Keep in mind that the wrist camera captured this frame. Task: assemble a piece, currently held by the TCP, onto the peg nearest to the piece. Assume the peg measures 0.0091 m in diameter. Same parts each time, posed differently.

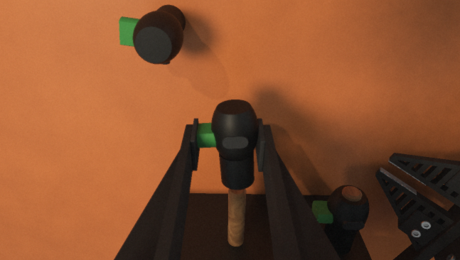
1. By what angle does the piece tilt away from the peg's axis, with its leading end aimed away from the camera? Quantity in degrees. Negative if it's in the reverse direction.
-2
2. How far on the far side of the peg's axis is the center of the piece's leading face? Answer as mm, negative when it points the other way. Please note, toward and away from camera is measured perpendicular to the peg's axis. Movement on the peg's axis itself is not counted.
-3.9
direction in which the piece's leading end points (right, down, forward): [0.09, 0.86, 0.50]

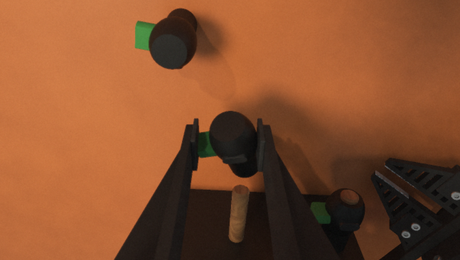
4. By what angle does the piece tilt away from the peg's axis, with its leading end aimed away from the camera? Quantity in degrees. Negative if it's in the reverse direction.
27
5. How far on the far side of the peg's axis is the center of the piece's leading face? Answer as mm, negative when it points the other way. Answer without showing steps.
3.4
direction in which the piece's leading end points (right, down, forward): [0.27, 0.49, 0.83]

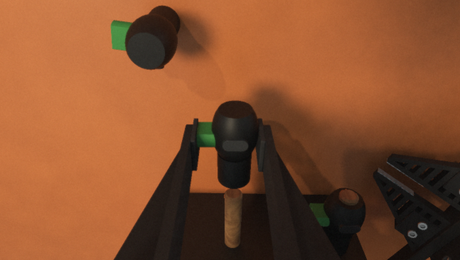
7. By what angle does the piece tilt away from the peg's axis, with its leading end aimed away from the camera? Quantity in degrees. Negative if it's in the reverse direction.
0
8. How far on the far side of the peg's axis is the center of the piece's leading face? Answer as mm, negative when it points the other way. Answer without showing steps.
0.0
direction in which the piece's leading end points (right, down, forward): [0.02, 0.82, 0.58]

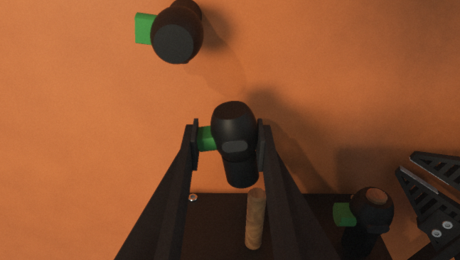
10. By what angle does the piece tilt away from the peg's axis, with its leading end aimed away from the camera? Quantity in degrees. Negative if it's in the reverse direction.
2
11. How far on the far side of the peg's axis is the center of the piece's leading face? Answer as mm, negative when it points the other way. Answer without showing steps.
2.9
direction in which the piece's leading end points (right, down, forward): [0.19, 0.80, 0.57]

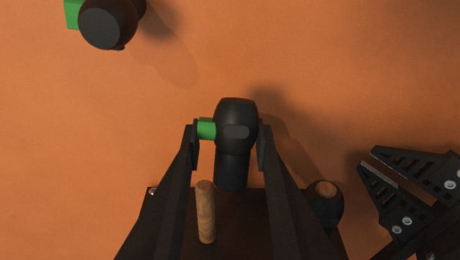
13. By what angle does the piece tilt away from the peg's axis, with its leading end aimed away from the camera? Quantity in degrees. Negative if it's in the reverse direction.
-20
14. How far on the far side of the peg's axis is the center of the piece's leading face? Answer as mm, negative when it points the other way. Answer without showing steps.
-3.8
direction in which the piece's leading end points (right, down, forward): [-0.08, 0.96, 0.26]

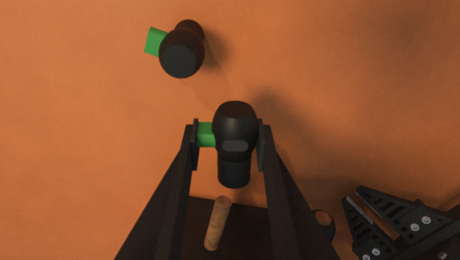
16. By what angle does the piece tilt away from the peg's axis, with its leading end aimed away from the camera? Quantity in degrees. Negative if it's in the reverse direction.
4
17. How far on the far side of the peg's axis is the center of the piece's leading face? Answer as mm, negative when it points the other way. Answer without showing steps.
-7.0
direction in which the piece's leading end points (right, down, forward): [0.02, 0.82, 0.58]

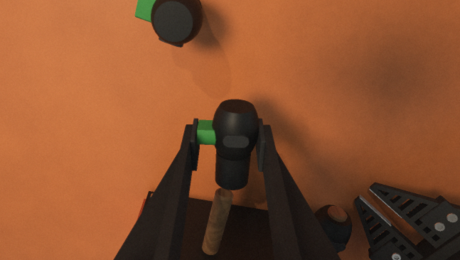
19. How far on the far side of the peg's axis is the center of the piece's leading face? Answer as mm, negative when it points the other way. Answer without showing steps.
1.8
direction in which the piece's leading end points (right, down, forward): [-0.03, 0.87, 0.49]

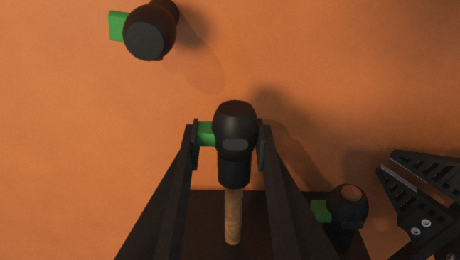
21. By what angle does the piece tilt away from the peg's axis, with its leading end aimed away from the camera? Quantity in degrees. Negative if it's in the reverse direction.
-2
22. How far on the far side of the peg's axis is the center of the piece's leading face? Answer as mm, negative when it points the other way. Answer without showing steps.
0.0
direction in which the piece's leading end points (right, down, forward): [0.02, 0.84, 0.55]
